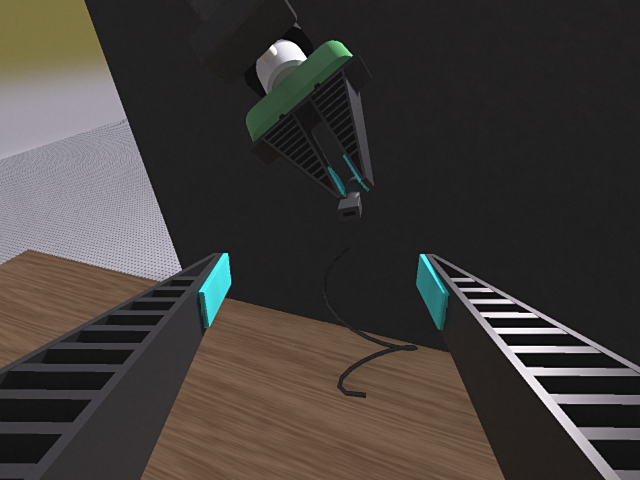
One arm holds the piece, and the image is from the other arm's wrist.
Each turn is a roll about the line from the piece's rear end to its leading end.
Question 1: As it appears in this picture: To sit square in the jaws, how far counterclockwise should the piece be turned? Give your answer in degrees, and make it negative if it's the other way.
+26
